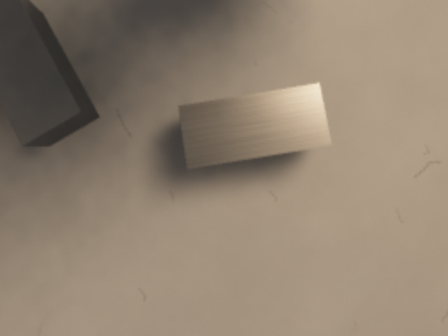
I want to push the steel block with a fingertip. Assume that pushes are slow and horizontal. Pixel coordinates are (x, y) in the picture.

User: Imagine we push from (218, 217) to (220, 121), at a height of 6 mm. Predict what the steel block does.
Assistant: It slides, and turns clockwise by about 45° (seen from above).
